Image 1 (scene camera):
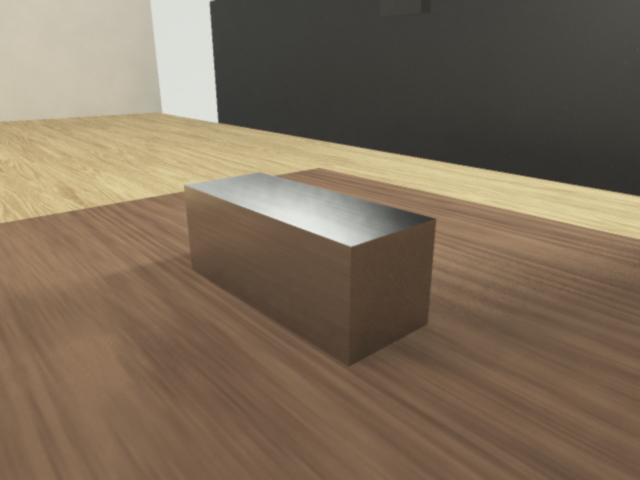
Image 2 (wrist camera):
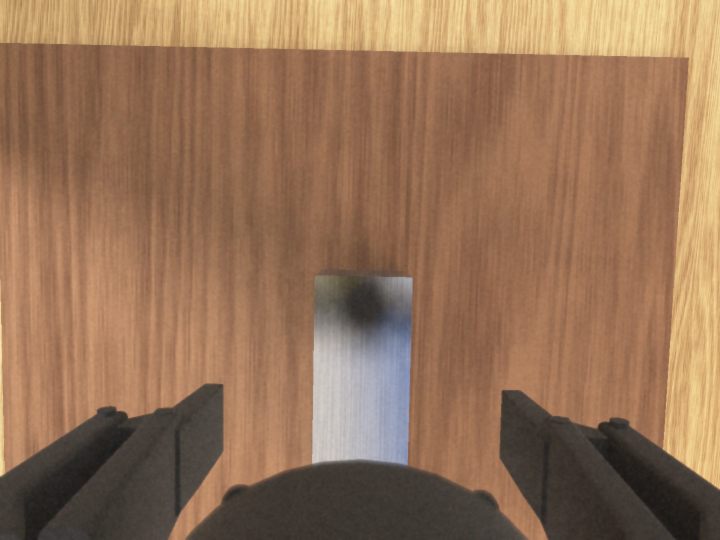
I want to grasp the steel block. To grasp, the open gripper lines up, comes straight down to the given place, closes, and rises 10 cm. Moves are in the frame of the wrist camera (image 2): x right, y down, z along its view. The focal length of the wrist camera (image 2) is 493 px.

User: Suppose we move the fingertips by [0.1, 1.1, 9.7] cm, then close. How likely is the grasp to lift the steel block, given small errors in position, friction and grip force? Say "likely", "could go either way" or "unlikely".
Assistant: could go either way

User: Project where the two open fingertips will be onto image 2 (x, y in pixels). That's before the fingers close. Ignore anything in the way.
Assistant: [276, 384] and [449, 388]
